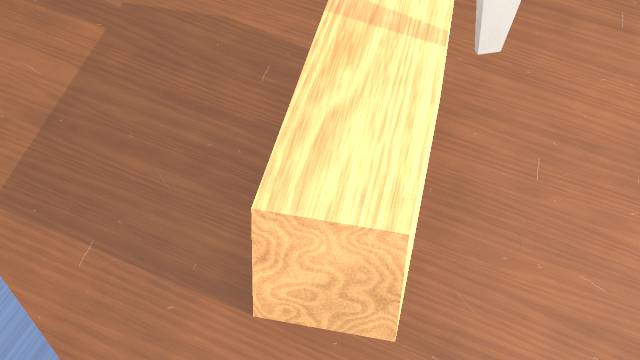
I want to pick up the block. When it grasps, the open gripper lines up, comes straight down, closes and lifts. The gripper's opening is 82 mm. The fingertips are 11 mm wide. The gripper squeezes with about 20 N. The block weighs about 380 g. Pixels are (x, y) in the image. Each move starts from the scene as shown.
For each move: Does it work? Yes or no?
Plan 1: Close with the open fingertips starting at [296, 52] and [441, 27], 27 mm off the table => No
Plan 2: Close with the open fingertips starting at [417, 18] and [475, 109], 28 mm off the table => No
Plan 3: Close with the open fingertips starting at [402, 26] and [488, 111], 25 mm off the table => No
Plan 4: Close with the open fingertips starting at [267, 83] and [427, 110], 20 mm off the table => No
